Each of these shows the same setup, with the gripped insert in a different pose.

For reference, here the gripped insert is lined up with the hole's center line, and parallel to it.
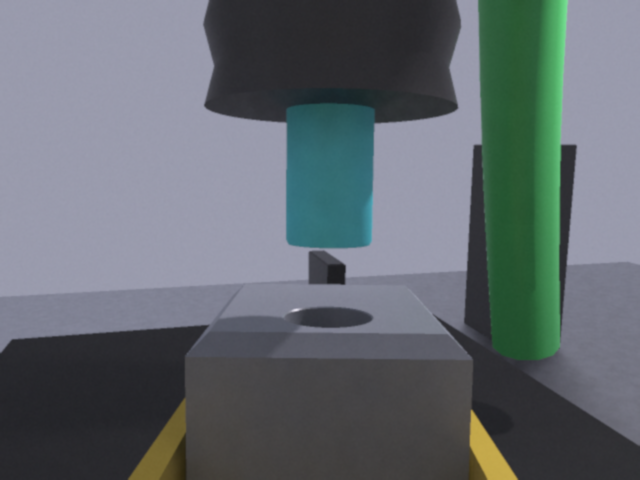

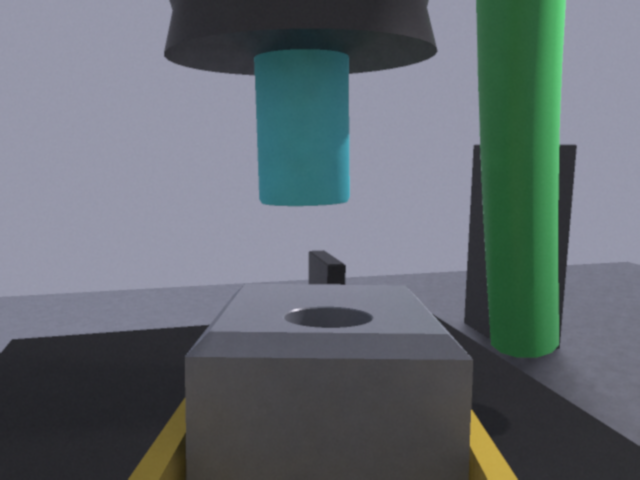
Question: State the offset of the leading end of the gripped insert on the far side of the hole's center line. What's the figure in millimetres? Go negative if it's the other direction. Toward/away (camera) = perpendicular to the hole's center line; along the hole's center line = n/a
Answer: -2

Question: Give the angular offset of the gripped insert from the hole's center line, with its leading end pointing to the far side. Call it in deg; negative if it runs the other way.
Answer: +4

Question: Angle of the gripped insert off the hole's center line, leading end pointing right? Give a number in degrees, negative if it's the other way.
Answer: +2

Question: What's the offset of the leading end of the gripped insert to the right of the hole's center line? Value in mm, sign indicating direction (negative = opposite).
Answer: -2
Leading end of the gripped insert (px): (304, 202)

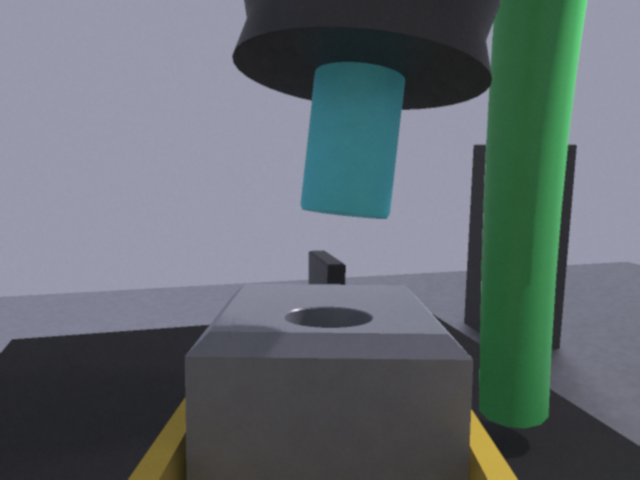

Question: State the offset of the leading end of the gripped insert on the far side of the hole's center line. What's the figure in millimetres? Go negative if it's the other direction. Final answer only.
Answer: -2

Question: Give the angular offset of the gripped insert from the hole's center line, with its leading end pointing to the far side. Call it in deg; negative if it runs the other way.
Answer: -6

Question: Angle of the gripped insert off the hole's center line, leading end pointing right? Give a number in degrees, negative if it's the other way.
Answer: -6

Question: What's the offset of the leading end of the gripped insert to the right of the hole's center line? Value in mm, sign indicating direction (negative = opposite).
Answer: +2
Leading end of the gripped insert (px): (344, 214)

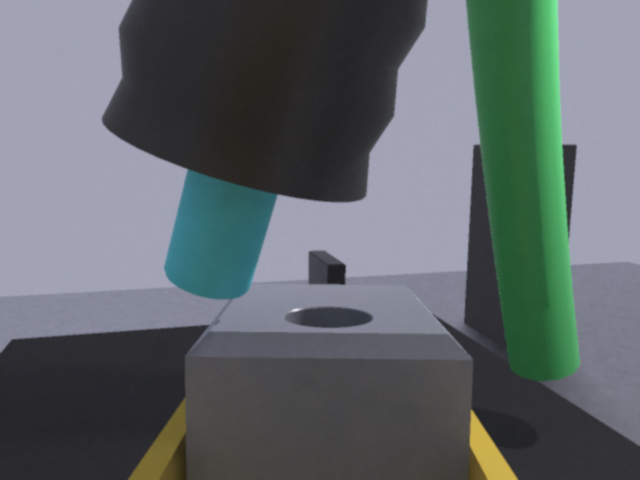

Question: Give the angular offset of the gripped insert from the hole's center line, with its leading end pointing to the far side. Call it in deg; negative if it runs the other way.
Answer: +14

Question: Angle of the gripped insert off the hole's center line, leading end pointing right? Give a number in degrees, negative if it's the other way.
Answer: -16

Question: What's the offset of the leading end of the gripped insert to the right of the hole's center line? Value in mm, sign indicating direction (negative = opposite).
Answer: -12
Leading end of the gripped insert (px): (207, 279)

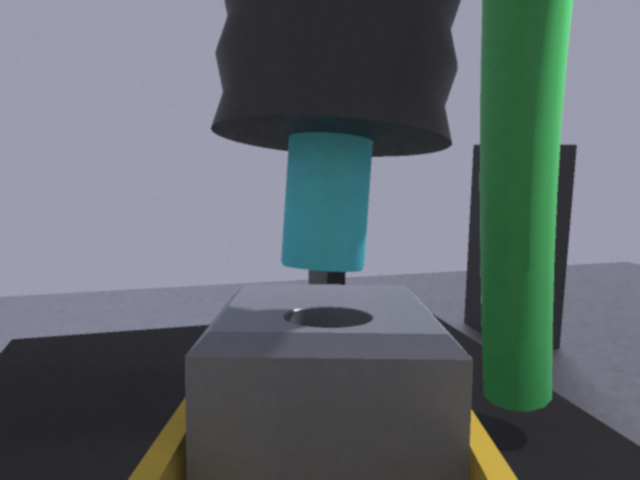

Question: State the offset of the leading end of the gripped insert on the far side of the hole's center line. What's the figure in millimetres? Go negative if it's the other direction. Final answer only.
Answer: +1

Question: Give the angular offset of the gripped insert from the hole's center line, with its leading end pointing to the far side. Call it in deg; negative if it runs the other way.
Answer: -4

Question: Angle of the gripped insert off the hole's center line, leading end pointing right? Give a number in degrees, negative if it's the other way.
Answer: -3

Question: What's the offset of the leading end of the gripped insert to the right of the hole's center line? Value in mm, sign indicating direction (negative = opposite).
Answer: -1
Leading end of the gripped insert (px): (322, 267)

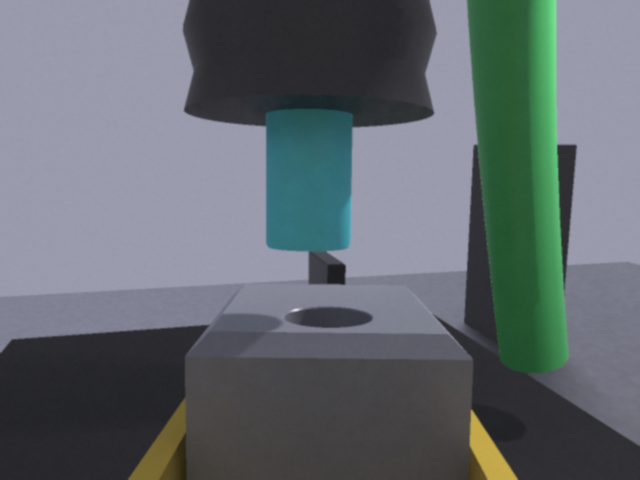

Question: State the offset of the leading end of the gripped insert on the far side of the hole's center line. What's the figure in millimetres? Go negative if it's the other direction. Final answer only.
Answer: +1

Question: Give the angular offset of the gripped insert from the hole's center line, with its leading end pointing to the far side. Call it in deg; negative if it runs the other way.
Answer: 0

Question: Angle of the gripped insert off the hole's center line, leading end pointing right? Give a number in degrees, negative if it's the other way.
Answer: 0

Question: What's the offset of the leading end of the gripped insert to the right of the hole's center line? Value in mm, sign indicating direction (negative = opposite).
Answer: -2
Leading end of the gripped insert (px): (308, 246)

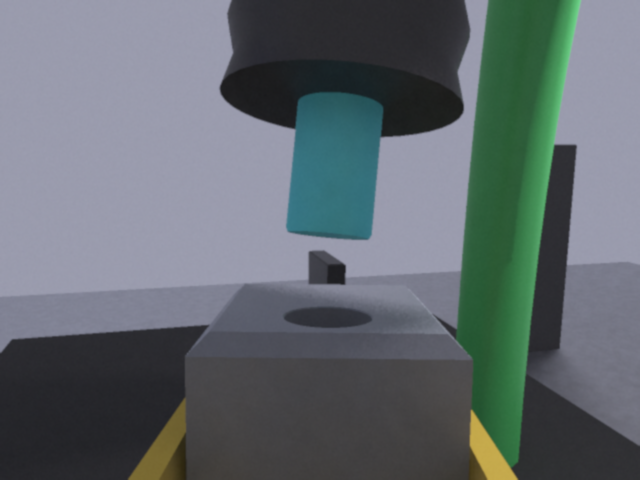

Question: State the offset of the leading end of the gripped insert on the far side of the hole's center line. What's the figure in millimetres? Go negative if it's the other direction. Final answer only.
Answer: 0

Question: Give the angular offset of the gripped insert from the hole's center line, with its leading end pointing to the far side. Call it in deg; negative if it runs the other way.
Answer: -9

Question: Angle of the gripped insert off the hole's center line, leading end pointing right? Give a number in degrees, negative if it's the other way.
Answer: -5

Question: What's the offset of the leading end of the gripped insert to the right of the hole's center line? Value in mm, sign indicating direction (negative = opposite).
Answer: 0
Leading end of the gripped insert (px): (328, 235)

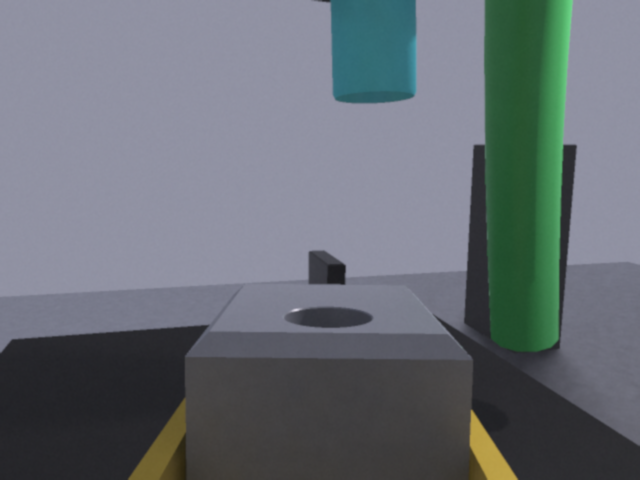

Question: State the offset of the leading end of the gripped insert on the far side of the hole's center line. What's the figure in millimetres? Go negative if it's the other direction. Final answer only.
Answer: +4

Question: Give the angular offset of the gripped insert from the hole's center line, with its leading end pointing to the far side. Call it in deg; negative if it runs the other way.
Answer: +1

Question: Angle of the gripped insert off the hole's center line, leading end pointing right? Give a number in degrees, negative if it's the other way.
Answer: +2

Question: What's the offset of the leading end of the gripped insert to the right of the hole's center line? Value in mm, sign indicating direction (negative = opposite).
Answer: +4
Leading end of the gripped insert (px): (374, 97)
